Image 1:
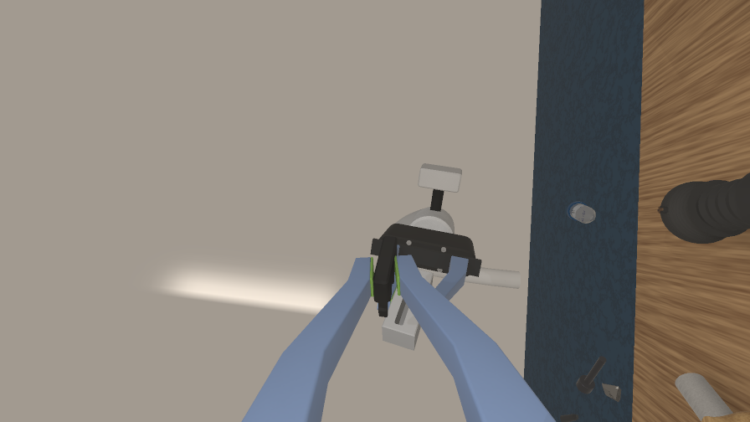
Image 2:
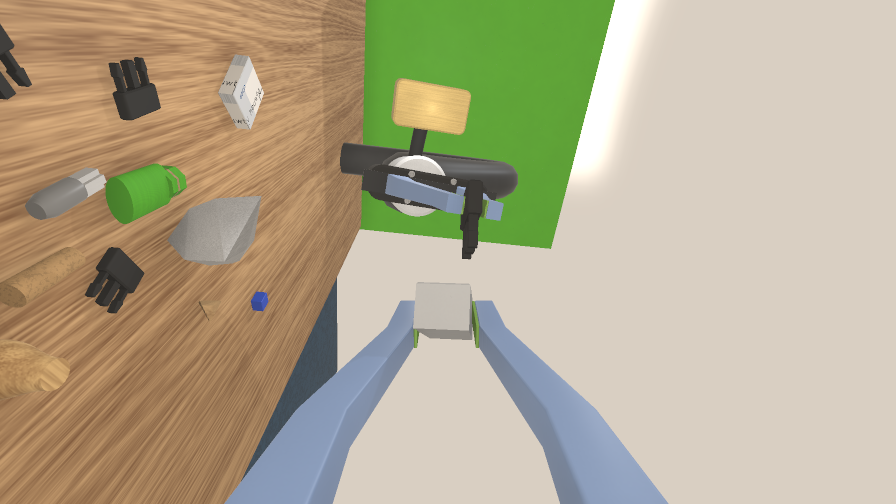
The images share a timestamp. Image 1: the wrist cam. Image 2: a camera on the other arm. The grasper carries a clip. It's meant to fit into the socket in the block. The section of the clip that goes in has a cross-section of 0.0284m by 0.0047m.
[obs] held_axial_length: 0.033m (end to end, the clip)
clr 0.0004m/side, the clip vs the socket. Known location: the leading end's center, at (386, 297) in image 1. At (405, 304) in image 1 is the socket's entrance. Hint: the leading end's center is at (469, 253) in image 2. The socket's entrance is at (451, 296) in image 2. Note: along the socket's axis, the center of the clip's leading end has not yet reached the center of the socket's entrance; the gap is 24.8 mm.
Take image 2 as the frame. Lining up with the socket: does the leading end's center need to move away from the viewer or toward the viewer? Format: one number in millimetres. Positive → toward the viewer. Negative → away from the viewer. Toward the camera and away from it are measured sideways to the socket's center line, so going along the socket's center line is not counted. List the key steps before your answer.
Image 2: leading end at (469, 253), socket at (451, 296)
Image 1: leading end at (386, 297), socket at (405, 304)
Let g be the gap along the axis, d the offset away from image 2's camera, and s the offset to the right in image 2
s ≈ 7.5 mm
In image 2 it looks 22.1 mm out along the axis: 0.99 g - 0.17 d = 22.1
In image 1 it looks 3.6 mm out along the axis: 0.56 g - 0.81 d + 0.18 s = 3.6
Solving: g = 24.8 mm, d = 14.4 mm
So: 14.4
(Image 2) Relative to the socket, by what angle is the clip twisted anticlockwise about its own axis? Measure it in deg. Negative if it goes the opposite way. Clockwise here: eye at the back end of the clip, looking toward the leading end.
9
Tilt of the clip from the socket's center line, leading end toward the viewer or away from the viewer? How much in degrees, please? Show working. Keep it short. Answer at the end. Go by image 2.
Leading end at (469, 253)
30 mm back along its center line: (471, 197)
If it were straight, that would be at (471, 198)
The difference has a component of 0.5 px toward the viewer
At about 0.78 px/mm, that's 0.5 / 0.78 = 0.6 mm
Its back end leans asin(0.6 / 30) = 1° that way, so its leading end points away from the viewer
So: away, 1°
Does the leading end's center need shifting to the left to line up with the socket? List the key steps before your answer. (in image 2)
Leading end at (469, 253), socket at (451, 296)
Gap along the axis ≈ 24.8 mm
Pushed straight in, it lands at (467, 302)
Its miss has a component of 15.9 px to the right
Scale that way ≈ 2.14 px/mm
Offset = 15.9 / 2.14 = 7.4 mm
So: yes
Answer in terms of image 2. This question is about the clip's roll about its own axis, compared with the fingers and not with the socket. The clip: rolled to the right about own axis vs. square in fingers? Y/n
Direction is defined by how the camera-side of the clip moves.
no
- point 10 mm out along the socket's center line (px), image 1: (405, 295)
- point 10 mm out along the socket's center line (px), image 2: (452, 275)
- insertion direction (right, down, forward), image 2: [-0.05, 0.96, -0.29]
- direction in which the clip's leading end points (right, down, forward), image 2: [-0.05, 0.96, -0.27]
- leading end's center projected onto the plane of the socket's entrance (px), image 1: (388, 321)
